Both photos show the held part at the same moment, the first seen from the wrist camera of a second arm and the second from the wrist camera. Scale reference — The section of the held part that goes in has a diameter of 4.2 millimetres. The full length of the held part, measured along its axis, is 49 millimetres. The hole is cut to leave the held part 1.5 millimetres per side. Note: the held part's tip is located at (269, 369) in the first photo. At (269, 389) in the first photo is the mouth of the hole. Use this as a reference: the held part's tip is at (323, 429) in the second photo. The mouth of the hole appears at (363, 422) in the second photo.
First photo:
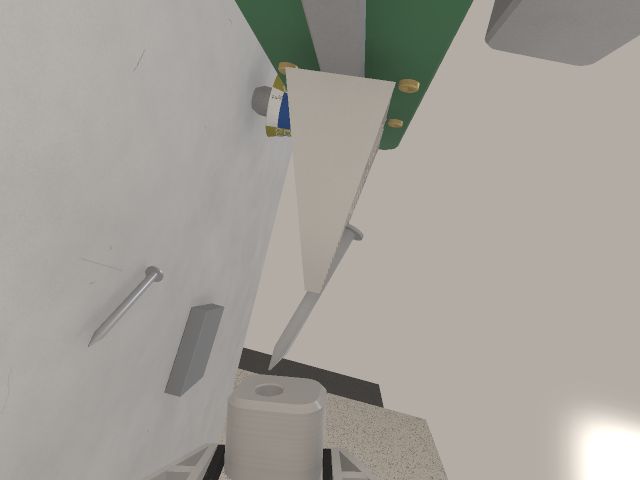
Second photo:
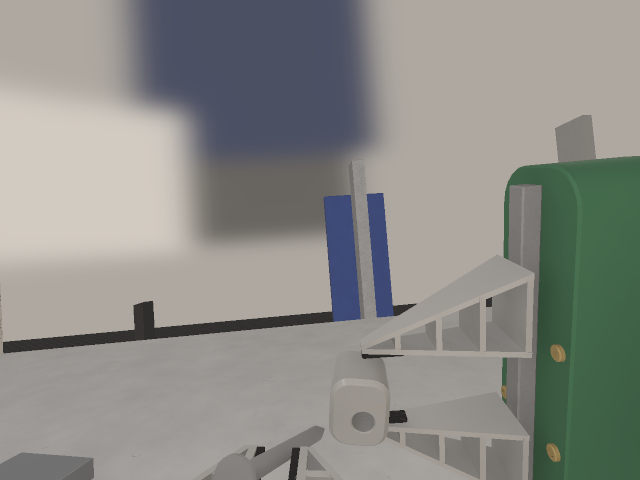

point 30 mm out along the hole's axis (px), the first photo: (274, 268)
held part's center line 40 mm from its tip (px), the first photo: (337, 252)
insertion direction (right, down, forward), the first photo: [-0.04, 1.00, -0.01]
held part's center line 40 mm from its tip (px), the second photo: (256, 468)
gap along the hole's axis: 0.03 cm
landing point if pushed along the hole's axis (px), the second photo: (323, 428)
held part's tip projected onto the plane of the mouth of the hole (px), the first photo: (269, 371)

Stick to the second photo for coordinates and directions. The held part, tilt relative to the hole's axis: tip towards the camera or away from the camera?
away

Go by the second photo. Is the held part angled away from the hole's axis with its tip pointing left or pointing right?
right

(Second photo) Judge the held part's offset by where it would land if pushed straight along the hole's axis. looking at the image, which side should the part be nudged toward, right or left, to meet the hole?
right

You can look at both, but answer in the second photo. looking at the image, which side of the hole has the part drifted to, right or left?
left

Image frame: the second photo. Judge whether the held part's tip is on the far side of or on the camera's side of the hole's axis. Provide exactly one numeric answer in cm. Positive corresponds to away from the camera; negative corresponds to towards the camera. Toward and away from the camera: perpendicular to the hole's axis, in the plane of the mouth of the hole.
0.32

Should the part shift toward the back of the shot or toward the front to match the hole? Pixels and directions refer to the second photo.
Toward the front

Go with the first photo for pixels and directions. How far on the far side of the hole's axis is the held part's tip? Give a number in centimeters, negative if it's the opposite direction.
1.26
